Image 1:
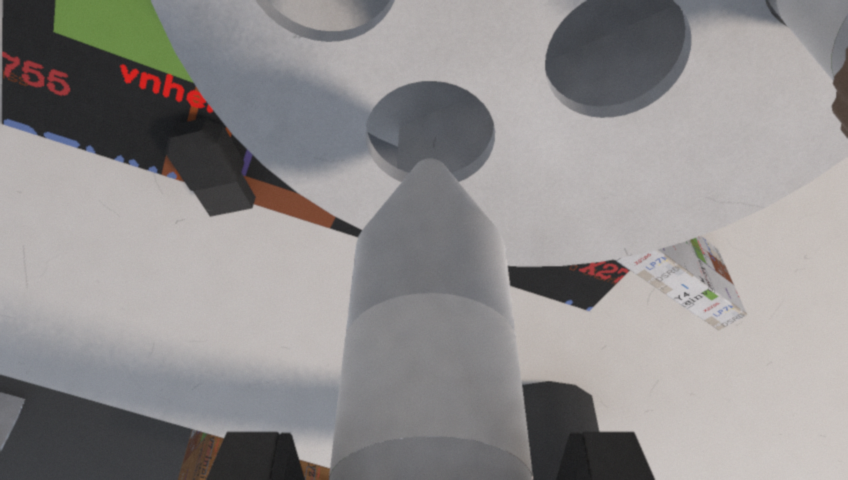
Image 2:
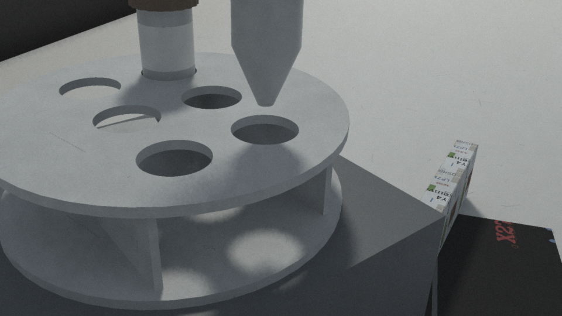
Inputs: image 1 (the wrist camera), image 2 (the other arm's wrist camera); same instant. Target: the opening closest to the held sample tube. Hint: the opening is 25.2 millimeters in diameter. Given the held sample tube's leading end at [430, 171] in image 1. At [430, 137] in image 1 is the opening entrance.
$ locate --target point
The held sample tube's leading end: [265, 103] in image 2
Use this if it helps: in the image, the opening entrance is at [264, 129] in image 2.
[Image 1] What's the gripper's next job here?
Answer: It's lined up and straight, so slide it straight in.
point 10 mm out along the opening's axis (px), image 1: [430, 170]
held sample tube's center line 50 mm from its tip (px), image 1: [430, 417]
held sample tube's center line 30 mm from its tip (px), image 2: [266, 20]
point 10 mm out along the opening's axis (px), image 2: [265, 103]
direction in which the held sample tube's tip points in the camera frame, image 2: [-0.03, 0.88, 0.48]
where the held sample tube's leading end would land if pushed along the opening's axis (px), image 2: [265, 128]
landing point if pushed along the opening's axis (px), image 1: [430, 138]
